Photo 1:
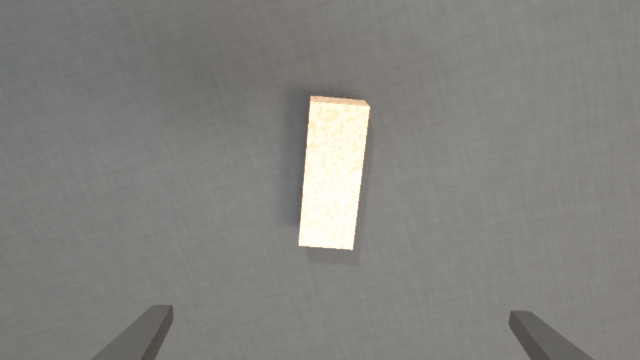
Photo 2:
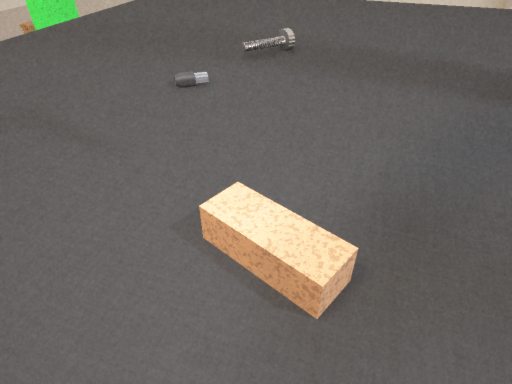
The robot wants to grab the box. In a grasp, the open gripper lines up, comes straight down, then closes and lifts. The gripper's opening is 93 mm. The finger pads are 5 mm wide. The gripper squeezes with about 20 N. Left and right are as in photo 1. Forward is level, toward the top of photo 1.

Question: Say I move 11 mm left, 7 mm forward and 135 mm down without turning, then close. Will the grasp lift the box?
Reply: Yes.

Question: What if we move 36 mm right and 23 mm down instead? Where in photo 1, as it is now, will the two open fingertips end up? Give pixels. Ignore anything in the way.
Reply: (306, 269) and (589, 274)

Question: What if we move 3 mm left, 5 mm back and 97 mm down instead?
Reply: (227, 205) and (420, 209)

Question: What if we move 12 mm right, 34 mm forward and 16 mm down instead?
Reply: (219, 176) and (540, 183)

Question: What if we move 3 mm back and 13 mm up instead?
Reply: (159, 352) and (528, 357)

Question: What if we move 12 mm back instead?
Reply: (177, 347) and (504, 351)
